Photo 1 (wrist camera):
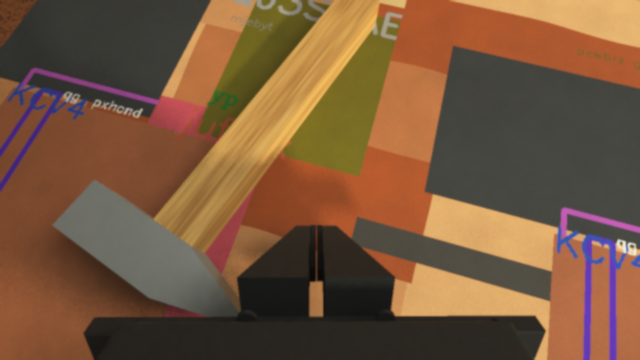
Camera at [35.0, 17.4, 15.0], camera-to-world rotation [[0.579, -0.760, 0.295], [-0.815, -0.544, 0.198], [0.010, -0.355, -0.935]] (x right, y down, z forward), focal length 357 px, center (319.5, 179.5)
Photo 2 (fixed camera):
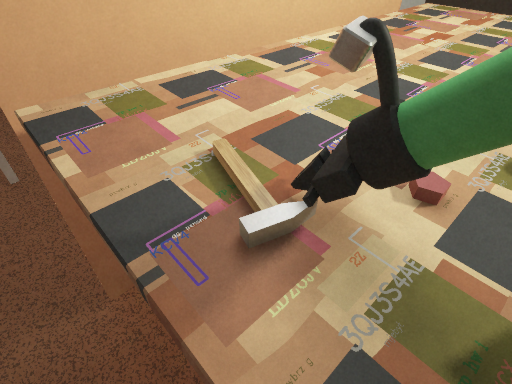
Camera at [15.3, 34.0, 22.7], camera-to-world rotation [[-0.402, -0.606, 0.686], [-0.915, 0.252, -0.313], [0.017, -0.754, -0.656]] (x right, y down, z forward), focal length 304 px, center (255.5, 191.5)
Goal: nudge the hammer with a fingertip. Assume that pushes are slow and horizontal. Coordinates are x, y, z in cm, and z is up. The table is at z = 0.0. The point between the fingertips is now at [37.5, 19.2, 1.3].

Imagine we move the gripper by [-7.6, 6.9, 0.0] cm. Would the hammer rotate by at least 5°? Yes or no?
Yes

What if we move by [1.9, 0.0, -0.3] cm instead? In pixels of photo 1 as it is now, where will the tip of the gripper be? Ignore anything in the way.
[343, 195]

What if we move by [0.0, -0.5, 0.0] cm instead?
[326, 238]

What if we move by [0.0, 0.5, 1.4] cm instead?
[305, 215]

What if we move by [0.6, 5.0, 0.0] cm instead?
[227, 151]

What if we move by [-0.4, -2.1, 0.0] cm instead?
[353, 272]
